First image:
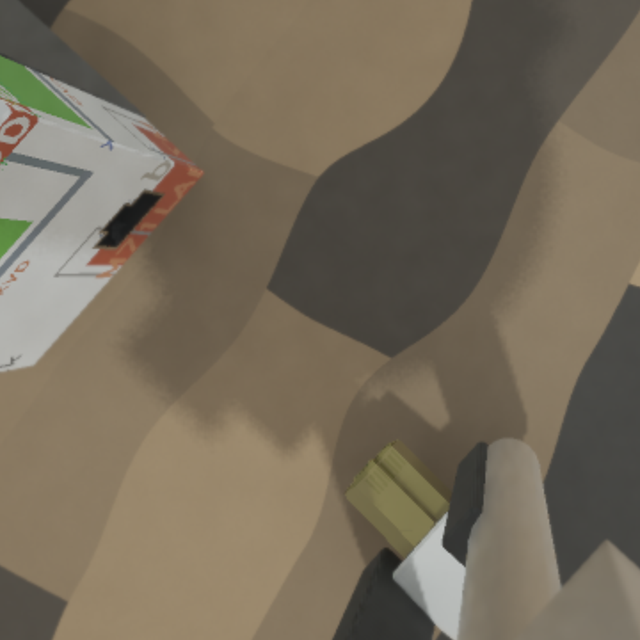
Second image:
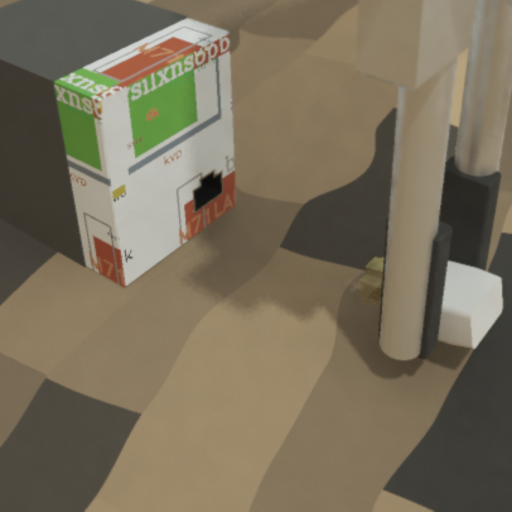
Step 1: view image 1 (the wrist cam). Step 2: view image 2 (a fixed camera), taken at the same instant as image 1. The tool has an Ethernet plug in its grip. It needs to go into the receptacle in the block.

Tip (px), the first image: x=371, y=465
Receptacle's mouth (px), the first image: x=129, y=220
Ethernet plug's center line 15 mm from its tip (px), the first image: x=433, y=529
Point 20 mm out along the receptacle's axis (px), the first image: x=212, y=296
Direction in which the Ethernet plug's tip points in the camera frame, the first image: [-0.73, -0.65, 0.23]
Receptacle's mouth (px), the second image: x=208, y=191
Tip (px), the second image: x=372, y=278
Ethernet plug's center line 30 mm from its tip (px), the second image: x=477, y=309
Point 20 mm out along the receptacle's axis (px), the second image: x=260, y=215
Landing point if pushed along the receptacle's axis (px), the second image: x=201, y=199
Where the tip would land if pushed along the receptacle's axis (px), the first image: x=119, y=234
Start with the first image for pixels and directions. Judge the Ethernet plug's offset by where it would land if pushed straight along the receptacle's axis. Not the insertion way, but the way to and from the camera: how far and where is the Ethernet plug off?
1.8 mm too far from the camera
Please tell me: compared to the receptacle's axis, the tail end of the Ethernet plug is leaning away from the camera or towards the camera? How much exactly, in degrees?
Towards, 10°
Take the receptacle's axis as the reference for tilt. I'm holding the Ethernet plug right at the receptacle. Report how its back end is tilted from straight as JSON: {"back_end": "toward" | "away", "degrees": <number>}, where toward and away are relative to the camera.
{"back_end": "toward", "degrees": 10}
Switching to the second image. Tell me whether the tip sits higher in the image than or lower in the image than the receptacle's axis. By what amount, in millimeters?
Lower, 2.9 mm
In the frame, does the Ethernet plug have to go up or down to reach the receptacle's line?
It has to go up in the frame.
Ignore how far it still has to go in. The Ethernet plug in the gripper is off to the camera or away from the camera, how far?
To the camera, 1.7 mm.
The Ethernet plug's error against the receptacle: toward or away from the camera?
Toward
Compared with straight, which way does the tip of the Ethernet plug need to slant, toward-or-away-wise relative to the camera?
Toward the camera
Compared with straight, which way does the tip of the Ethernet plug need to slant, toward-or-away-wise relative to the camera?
Toward the camera
